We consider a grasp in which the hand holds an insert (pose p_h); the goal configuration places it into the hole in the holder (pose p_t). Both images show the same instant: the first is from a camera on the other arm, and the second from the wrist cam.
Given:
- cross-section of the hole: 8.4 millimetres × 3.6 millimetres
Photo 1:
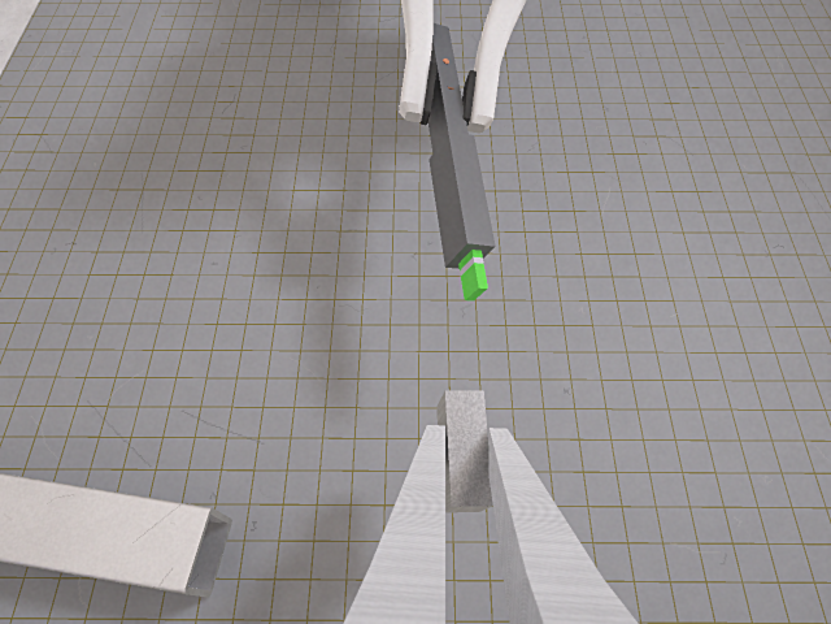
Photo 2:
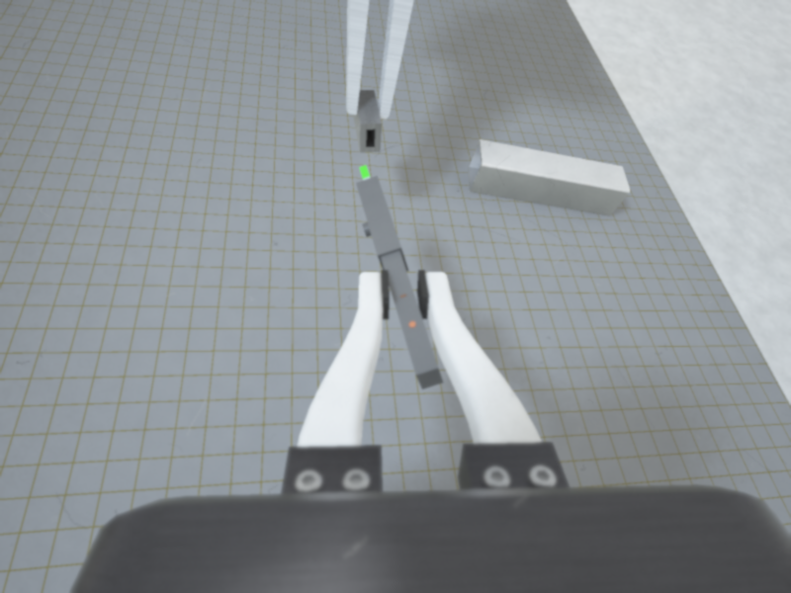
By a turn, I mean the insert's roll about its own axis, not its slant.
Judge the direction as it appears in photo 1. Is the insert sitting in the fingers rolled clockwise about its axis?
Yes
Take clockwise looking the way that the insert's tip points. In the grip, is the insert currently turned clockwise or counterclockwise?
Counterclockwise
